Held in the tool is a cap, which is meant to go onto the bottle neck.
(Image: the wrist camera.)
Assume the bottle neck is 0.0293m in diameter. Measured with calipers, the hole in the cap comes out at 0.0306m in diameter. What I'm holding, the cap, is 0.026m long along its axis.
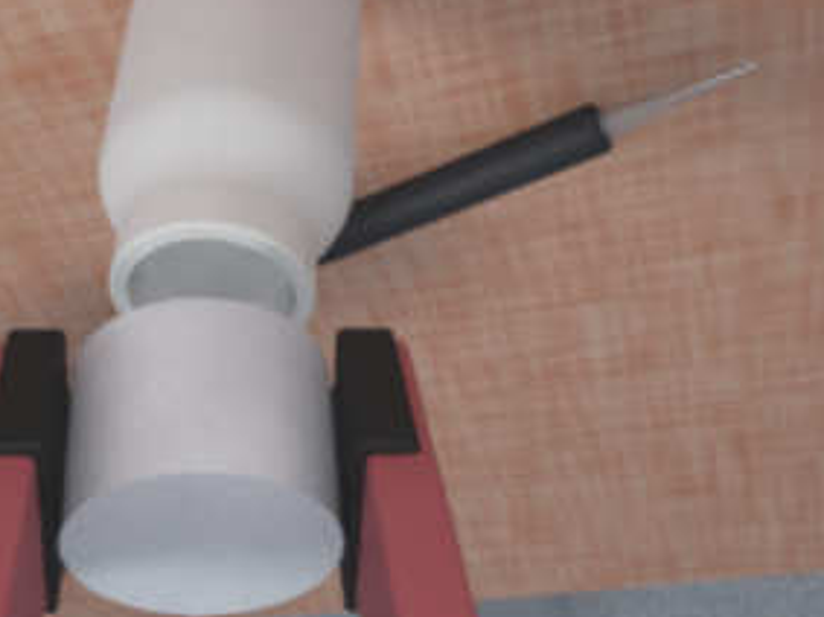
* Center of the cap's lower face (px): (201, 379)
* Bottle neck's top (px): (211, 296)
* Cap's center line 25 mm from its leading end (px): (201, 540)
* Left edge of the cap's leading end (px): (72, 374)
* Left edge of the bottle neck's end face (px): (112, 284)
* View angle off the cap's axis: 53°
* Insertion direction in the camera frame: [0.09, -0.77, 0.64]
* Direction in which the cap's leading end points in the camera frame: [-0.01, -0.77, 0.64]
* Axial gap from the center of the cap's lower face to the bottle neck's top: 12.3 mm
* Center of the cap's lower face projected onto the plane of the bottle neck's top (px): (209, 310)
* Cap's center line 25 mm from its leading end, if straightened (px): (181, 540)
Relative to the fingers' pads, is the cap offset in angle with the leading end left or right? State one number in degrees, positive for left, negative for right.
0
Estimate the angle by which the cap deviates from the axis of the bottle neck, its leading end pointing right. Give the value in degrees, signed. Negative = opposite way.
-6
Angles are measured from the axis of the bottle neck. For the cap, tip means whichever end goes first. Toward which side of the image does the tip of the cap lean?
Left
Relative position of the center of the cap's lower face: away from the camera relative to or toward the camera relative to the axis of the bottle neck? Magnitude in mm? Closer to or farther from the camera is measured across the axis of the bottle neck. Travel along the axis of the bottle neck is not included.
Away, 3.2 mm
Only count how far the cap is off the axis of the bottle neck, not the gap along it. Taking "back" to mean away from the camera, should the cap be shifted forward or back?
forward
